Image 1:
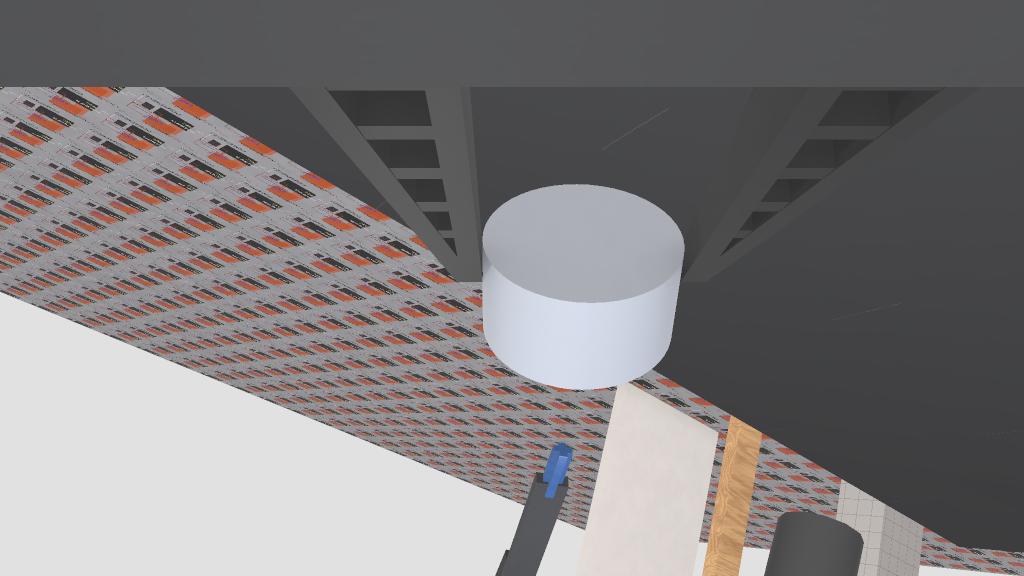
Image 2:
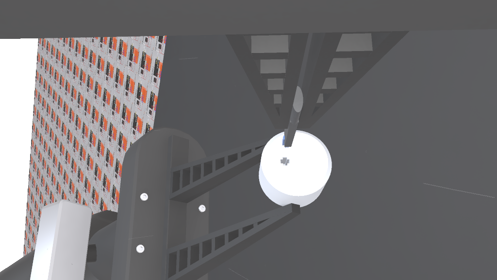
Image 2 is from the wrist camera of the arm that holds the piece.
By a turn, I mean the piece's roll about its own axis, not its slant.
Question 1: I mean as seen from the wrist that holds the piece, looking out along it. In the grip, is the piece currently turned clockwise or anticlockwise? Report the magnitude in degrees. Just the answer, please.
0 deg
